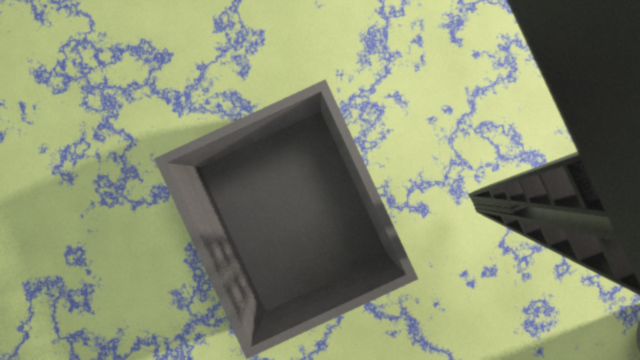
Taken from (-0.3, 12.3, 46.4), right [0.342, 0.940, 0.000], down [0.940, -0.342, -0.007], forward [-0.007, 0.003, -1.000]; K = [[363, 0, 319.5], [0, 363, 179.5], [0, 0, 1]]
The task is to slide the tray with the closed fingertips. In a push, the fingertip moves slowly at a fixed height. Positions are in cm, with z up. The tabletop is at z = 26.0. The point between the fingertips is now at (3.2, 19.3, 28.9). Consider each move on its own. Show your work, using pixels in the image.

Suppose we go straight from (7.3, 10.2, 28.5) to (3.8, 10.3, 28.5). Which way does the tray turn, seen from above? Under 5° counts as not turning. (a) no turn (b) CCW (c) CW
Center of mass: (291, 213)
Path: (332, 342) to (309, 274)
The line of the push goes through the center of mass.
That leaves almost no lever to turn it.
Answer: a

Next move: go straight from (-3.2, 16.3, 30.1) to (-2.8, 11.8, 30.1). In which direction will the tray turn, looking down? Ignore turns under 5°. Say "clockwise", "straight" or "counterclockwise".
Center of mass: (291, 213)
Path: (381, 91) to (289, 133)
Looking along the push, its line passes 3.4 cm right of the center of mass.
Pushing on the right turns it counterclockwise.
Answer: counterclockwise

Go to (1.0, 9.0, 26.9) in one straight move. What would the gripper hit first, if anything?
Path of the gripper's tip: (479, 200) to (270, 226)
Height above the table: 2.9 cm to 0.9 cm
After 4.3 cm, a finger hits the tray at (394, 228).
Answer: The tray

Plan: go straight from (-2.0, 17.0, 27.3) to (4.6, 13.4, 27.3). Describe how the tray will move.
Center of mass: (291, 213)
Path: (391, 121) to (369, 262)
Looking along the push, its line passes 4.5 cm left of the center of mass.
Pushing on the left turns it clockwise.
Answer: It slides, and turns clockwise by about 20° (seen from above).

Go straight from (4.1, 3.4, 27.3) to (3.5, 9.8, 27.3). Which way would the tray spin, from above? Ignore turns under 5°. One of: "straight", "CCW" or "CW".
Center of mass: (291, 213)
Path: (189, 317) to (298, 266)
Looking along the push, its line passes 2.7 cm right of the center of mass.
Pushing on the right turns it counterclockwise.
Answer: CCW
